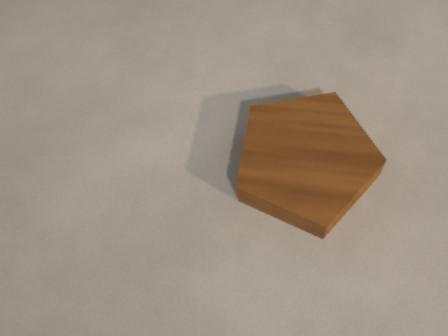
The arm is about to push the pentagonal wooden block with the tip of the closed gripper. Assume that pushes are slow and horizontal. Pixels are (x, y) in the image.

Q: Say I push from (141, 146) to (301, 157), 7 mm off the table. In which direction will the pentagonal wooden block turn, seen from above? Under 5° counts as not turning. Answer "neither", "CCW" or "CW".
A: neither
